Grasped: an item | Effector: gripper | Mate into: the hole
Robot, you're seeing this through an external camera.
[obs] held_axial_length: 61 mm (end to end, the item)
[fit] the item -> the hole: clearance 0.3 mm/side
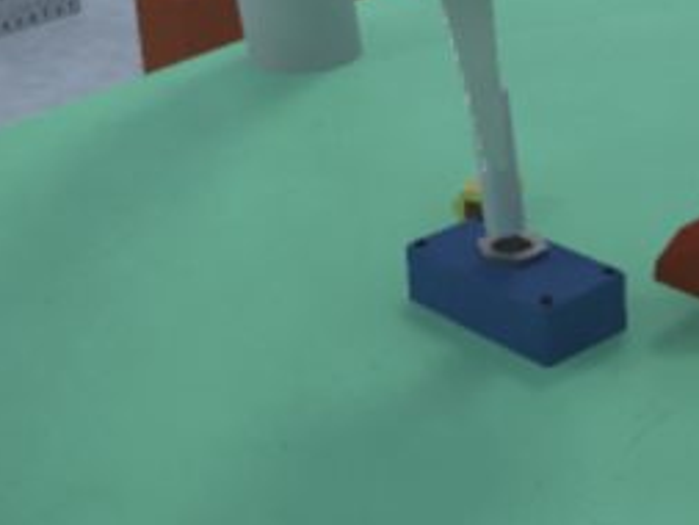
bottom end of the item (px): [505, 227]
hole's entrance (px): [512, 244]
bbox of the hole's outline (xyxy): [491, 235, 532, 252]
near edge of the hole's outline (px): [512, 252]
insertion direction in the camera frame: [0.05, 0.94, 0.34]
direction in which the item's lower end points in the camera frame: [0.13, 0.92, 0.37]
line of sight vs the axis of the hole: 64.9 degrees
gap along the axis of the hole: 8.0 mm
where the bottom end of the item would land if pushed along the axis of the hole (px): [506, 245]
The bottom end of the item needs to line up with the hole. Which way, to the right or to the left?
right
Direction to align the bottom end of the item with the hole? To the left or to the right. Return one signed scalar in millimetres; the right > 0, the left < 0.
+2.3
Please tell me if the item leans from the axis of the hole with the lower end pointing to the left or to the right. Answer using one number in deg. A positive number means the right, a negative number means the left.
+4.9
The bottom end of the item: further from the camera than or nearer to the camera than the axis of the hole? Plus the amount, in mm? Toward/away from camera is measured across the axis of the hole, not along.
Can't tell exactly from this view: somewhere between 6.0 mm nearer and 6.0 mm further. I'd look again from closer, or from another side.
